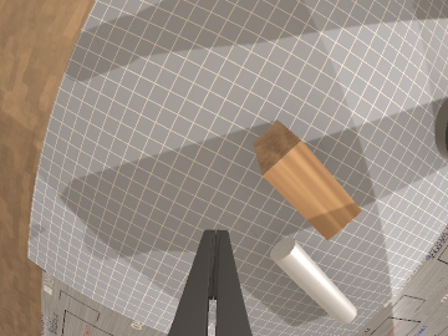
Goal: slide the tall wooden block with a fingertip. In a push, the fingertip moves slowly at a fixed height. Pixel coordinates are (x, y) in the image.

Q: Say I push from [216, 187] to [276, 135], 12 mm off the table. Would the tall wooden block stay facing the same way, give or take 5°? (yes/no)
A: no
